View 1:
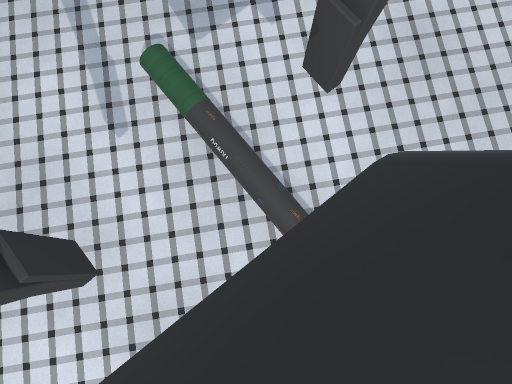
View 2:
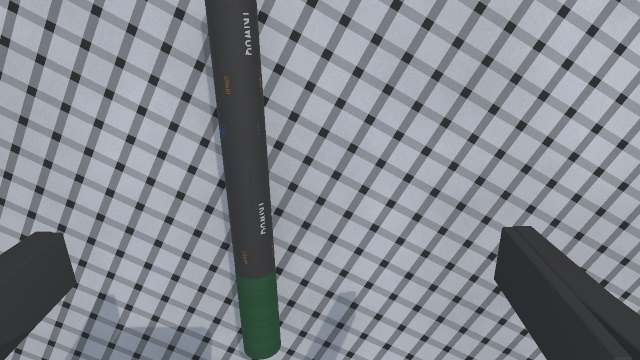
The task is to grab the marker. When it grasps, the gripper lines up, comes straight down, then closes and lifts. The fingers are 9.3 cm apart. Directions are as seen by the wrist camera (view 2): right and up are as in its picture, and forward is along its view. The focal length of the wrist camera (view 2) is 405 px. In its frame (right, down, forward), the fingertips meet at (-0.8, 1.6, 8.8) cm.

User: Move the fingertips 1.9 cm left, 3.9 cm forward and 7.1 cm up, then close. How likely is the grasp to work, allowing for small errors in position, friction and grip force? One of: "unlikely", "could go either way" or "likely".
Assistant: could go either way

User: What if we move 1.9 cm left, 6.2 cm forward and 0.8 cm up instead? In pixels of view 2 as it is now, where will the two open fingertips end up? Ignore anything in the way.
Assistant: (123, 204) and (372, 201)

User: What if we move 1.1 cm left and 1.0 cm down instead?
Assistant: (21, 302) and (446, 298)

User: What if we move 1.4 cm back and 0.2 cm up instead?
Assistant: (26, 261) and (530, 256)
